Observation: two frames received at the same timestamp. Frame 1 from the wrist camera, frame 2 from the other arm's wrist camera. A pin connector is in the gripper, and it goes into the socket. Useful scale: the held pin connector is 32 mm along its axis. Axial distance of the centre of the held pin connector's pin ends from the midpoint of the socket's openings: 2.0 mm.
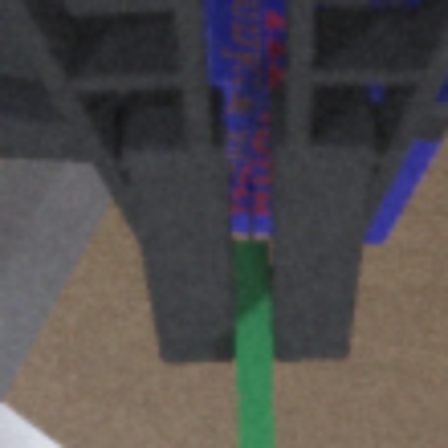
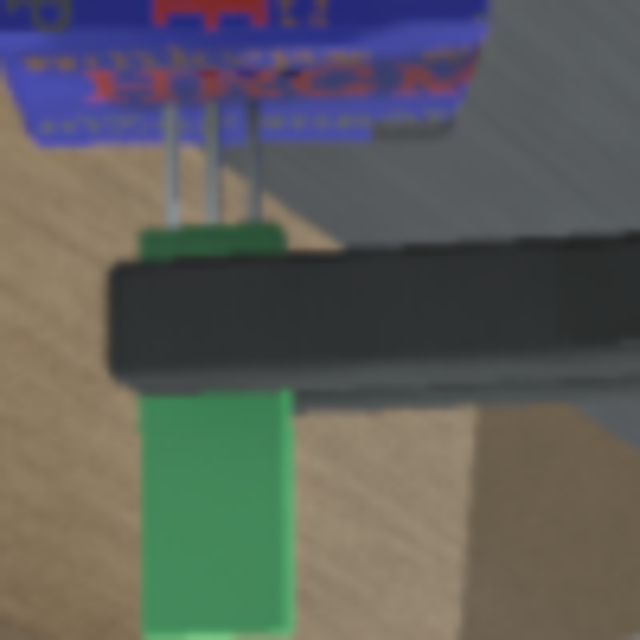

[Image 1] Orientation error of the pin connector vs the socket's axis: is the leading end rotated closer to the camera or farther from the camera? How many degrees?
0°

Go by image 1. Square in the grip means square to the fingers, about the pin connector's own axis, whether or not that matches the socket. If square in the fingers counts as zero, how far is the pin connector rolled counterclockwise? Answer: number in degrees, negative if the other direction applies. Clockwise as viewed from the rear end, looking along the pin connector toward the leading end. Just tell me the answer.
0

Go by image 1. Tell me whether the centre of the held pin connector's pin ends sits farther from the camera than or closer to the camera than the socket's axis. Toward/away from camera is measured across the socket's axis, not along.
farther

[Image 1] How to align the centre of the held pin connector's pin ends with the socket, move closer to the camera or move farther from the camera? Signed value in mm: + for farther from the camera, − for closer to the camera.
-2.3

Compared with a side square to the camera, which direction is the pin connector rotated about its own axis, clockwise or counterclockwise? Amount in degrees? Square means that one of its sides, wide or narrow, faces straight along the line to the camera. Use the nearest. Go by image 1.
Hard to tell from this view: somewhere between 13° clockwise and 21° counterclockwise. I'd look again from closer, or from another side.
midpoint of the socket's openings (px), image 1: [253, 168]
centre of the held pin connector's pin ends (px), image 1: [250, 194]
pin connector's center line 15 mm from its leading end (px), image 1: [253, 319]
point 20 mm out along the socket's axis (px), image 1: [258, 337]
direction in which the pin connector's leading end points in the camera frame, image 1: [0.02, -0.96, 0.28]
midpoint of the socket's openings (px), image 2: [249, 73]
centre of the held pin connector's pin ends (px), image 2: [212, 105]
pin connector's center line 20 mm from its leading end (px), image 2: [216, 430]
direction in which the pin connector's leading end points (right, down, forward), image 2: [0.00, -0.98, 0.21]
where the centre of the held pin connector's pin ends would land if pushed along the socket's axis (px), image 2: [211, 74]
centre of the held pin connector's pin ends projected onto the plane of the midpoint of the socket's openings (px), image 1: [250, 178]
